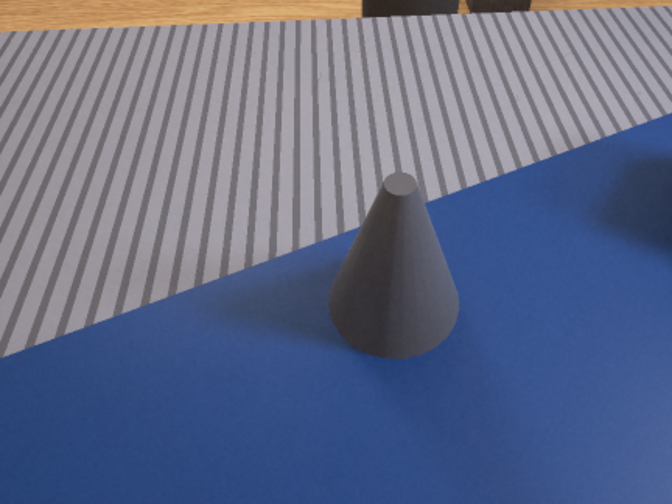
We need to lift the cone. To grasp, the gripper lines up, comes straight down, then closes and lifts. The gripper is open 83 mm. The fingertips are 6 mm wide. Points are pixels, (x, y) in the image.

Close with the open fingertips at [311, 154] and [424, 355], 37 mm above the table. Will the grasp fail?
Yes
